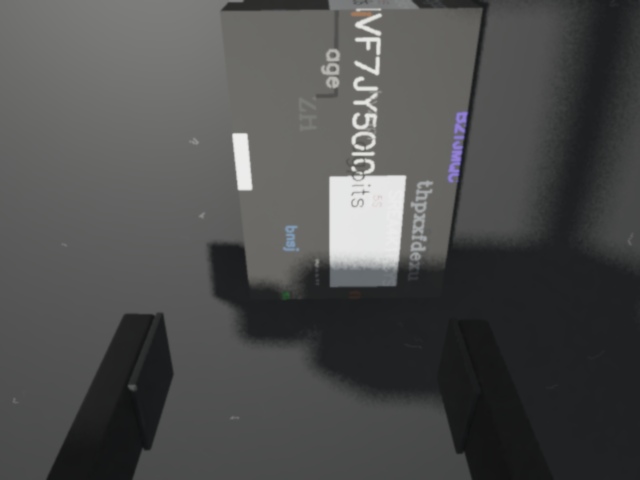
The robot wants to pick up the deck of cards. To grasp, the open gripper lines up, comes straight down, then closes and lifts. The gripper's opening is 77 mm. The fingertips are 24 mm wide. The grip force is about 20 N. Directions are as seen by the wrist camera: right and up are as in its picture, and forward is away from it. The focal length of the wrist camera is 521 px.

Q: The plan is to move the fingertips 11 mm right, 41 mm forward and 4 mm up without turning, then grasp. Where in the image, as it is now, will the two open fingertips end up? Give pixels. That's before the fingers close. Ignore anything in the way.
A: [232, 309] and [446, 312]

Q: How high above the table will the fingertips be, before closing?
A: 10 mm

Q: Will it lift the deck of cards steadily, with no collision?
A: No.
